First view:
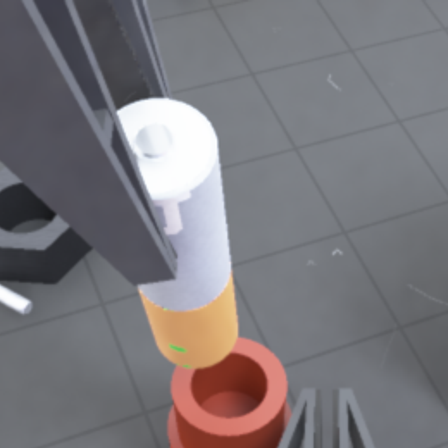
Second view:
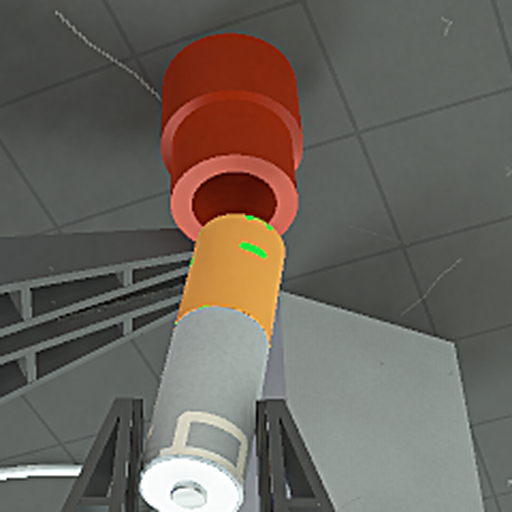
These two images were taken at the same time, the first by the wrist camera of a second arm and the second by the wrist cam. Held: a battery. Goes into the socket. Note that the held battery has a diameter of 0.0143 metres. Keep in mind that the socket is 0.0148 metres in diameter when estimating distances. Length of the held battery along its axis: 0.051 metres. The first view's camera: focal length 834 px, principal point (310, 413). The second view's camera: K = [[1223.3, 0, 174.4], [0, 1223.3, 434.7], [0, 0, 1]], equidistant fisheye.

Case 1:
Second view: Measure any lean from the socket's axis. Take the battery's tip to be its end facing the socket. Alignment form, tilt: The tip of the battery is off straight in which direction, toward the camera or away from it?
The tip is off straight by 3° away from the camera.

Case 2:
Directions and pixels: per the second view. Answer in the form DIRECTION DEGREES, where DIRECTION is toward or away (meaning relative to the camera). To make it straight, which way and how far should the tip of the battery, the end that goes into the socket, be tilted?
toward 3

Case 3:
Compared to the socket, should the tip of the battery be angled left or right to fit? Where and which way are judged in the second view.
Left.

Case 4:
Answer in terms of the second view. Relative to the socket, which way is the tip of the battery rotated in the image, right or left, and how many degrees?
Right, 9 degrees

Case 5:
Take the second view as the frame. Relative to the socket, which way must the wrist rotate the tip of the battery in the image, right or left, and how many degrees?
Left, 9 degrees

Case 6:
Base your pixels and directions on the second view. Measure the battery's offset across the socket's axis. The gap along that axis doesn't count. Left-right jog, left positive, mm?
0.8 mm

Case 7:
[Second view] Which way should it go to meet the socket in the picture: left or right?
Left

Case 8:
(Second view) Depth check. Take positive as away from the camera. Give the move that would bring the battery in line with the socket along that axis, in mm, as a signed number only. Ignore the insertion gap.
+5.3

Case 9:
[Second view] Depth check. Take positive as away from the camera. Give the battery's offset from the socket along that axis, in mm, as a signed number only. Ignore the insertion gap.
-5.3

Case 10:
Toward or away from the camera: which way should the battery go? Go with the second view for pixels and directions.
Away from the camera
